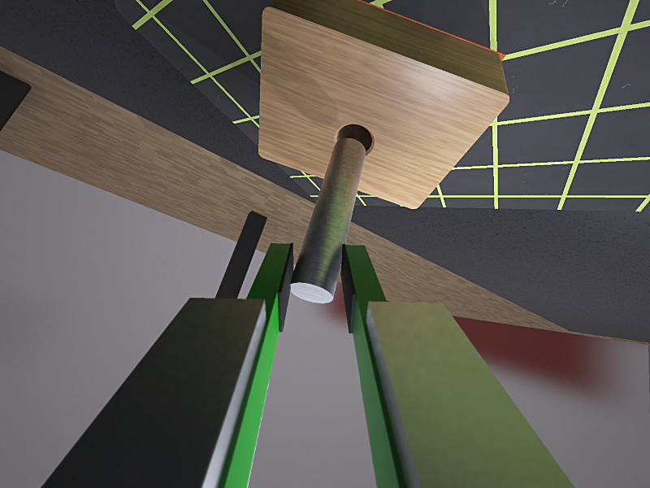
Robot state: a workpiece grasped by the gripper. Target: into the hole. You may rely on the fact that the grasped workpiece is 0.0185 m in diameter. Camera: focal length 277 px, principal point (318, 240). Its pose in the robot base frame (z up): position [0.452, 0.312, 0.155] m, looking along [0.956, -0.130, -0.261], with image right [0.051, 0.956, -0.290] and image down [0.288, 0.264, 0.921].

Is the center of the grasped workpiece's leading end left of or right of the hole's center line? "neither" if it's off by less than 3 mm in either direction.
neither
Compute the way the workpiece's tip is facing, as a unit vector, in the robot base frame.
[0.28, -0.06, -0.96]
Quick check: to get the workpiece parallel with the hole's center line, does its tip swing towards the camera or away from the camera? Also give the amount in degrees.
0°
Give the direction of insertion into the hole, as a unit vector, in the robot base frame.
[0.28, -0.05, -0.96]
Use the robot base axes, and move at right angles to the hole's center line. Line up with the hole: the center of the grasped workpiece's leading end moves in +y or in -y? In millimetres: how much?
+y, 0.8 mm
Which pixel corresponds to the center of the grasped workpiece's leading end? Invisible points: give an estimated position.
(349, 152)
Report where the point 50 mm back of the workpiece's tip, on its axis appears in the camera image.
(330, 220)
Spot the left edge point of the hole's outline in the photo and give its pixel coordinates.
(336, 137)
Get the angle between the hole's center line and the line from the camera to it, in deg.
37°
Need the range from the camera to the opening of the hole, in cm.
17.4 cm
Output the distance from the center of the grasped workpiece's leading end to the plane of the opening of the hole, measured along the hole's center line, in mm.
10.0 mm
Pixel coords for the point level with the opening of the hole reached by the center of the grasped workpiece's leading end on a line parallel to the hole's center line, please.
(352, 141)
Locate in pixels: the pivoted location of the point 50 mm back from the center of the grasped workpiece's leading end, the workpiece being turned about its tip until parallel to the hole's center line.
(330, 220)
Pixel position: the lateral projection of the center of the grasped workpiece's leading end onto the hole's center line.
(350, 152)
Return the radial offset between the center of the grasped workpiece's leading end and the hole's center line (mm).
0.8 mm
